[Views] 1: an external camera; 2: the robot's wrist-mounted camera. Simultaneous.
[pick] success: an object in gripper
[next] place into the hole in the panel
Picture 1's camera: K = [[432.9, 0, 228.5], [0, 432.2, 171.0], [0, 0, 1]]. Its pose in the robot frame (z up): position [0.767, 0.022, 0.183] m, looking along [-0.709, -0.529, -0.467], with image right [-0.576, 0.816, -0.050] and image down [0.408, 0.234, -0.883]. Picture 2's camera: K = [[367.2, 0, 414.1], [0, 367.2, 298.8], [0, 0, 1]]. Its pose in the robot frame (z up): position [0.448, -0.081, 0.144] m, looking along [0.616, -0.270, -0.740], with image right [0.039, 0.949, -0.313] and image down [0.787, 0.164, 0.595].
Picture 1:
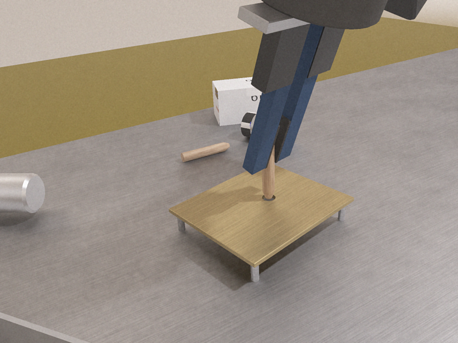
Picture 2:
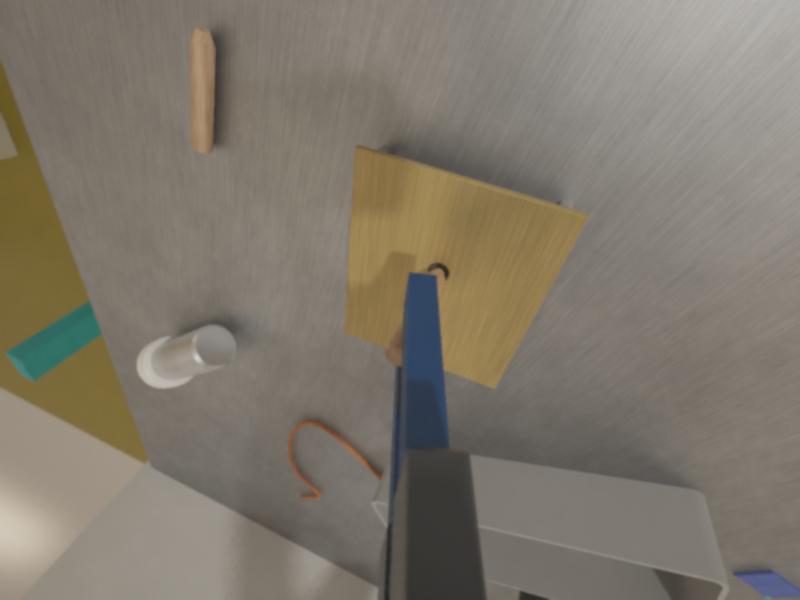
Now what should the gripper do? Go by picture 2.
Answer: It's lined up and straight, so push it straight in.
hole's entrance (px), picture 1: [268, 197]
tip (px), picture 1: [268, 197]
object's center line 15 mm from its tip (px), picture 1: [268, 179]
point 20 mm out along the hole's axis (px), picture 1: [268, 173]
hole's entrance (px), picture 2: [438, 272]
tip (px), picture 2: [438, 272]
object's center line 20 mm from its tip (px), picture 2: [424, 301]
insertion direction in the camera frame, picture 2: [0.31, -0.59, 0.74]
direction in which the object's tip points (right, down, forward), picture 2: [0.31, -0.60, 0.73]
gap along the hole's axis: 0.2 mm
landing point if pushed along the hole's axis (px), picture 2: [438, 272]
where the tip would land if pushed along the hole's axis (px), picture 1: [268, 197]
